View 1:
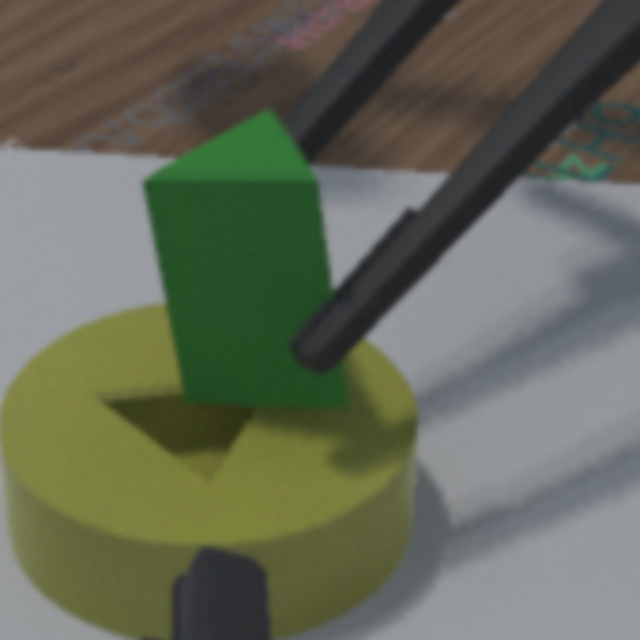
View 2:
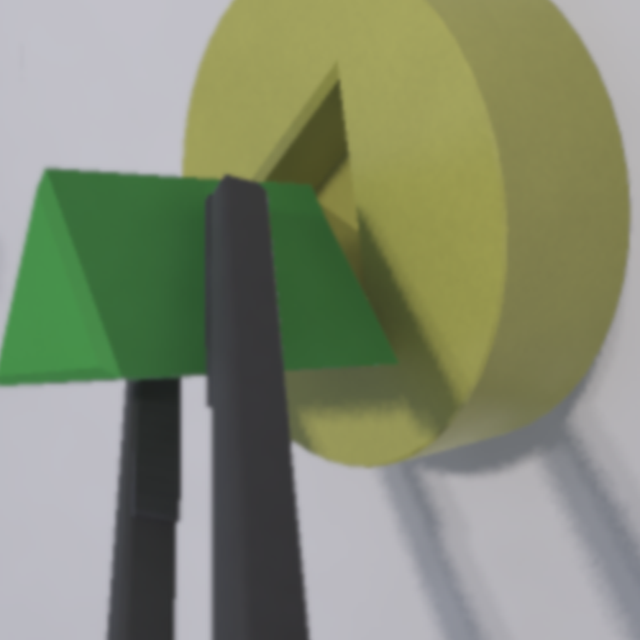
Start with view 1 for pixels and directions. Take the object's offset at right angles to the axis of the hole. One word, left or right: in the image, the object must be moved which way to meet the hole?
left
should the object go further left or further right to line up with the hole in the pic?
further left
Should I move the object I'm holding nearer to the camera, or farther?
I should move it nearer.
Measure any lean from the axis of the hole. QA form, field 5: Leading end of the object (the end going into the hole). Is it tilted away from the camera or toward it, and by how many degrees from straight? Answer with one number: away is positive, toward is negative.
-3°
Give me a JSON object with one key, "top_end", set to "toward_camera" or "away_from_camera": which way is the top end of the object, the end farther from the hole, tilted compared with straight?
{"top_end": "away_from_camera"}
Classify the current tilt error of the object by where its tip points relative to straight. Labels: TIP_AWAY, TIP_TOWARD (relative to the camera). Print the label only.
TIP_TOWARD
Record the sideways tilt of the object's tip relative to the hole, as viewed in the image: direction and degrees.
Right, 8°
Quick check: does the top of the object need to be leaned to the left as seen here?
No.
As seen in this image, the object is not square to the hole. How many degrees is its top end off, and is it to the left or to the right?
8 degrees, to the left
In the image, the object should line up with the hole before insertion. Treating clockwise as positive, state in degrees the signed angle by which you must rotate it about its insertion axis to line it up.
+34°
